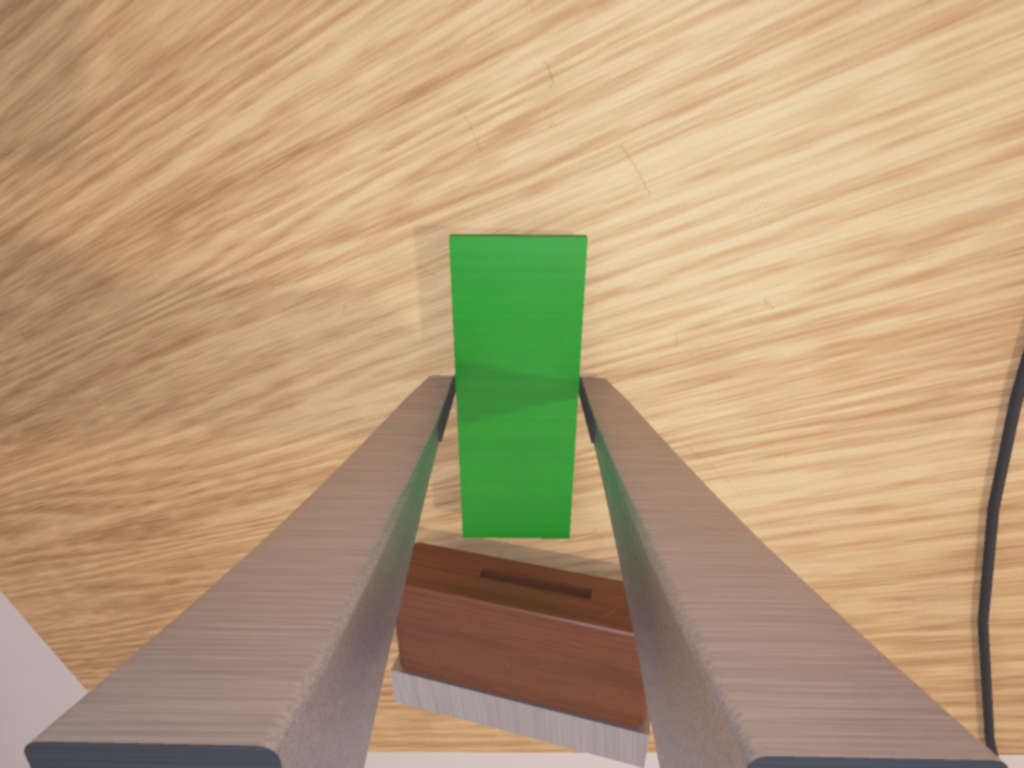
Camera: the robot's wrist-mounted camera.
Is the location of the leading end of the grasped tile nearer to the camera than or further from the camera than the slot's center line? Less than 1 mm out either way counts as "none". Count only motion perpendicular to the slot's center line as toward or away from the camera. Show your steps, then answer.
Leading end at (516, 535), slot at (535, 582)
Gap along the axis ≈ 10.4 mm
Pushed straight in, it lands at (515, 559)
Its miss has a component of 22.5 px further from the camera
Scale that way ≈ 2.24 px/mm
Offset = 22.5 / 2.24 = 10.0 mm
So: Further
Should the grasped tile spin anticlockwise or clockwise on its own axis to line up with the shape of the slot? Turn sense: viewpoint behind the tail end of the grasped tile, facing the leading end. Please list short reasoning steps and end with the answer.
Across its leading end, its midline runs from (463, 534) to (569, 536)
Matched to the slot, that would run from (465, 526) to (568, 544)
So it's rolled about 14° anticlockwise
So: Clockwise
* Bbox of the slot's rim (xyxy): [479, 567, 592, 599]
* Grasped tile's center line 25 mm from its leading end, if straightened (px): (516, 471)
